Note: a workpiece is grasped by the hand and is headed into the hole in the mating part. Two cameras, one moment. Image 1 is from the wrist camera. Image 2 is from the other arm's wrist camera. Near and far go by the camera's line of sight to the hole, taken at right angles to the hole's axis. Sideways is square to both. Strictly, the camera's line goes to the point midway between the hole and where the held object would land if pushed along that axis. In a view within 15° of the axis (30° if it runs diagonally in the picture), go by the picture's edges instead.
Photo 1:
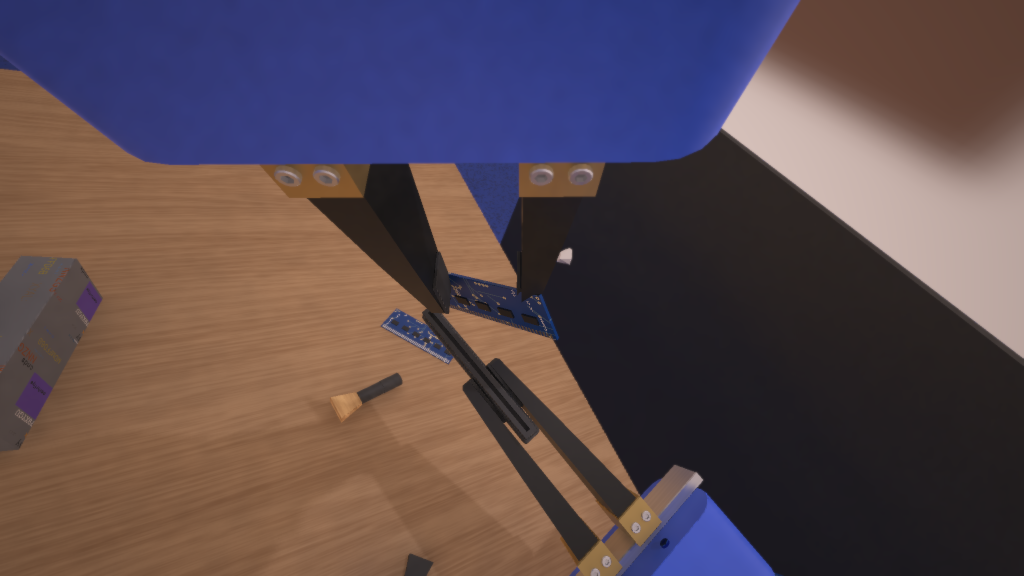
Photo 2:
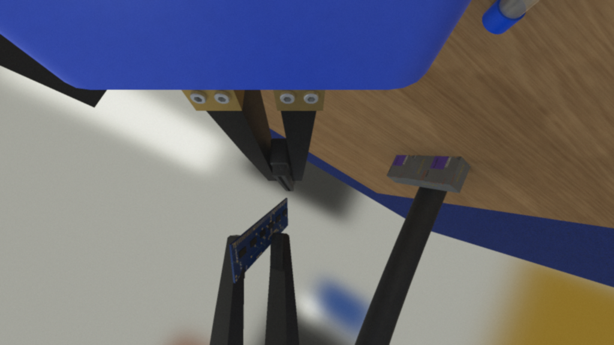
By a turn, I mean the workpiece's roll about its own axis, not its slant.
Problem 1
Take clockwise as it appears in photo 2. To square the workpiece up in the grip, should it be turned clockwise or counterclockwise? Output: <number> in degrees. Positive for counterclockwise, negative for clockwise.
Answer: -31
